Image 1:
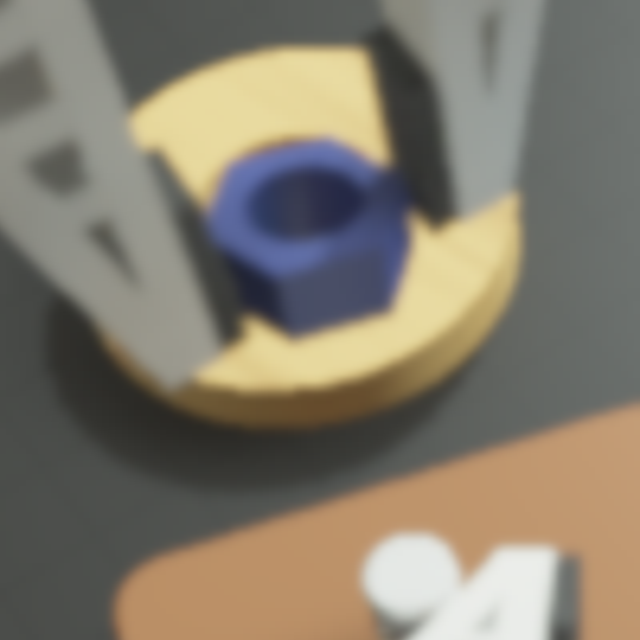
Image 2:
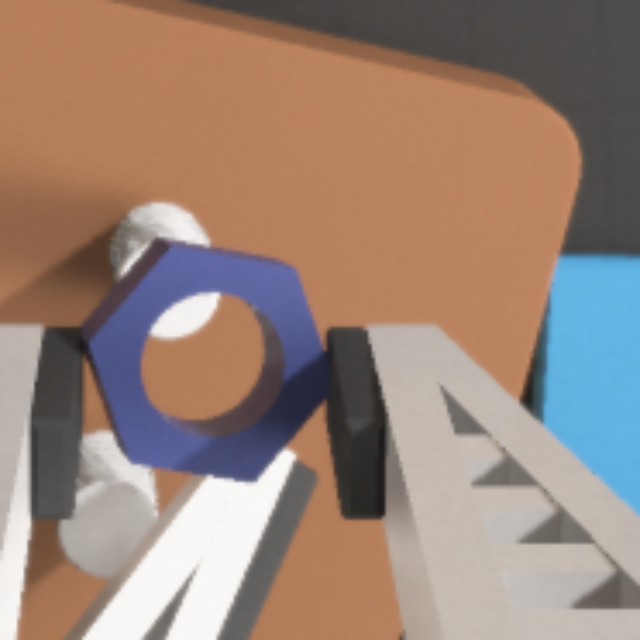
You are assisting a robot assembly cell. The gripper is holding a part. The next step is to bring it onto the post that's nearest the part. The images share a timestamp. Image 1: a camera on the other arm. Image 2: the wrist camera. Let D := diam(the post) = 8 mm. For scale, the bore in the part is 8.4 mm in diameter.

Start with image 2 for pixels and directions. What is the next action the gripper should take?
Tilt the part's rear end 5° left and 7° toward the bottom of the picture, pivoting on its leading end. Shift the part 5 mm toward the bottom of the picture. Then guide it straight on.
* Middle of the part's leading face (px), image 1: (318, 276)
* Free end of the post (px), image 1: (409, 573)
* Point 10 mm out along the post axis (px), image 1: (395, 512)
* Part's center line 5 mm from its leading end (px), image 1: (308, 222)
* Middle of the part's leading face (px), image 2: (195, 350)
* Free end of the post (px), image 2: (167, 289)
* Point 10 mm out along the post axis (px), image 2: (174, 321)
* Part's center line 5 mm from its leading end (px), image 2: (208, 361)
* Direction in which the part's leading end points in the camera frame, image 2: [-0.14, -0.06, 0.99]
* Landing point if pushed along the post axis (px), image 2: (166, 229)
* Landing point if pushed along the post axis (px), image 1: (382, 536)

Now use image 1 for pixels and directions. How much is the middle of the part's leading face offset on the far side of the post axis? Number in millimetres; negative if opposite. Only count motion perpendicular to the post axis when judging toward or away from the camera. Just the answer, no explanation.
+4

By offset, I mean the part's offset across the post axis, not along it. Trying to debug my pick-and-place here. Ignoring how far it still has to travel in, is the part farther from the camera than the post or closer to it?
Farther
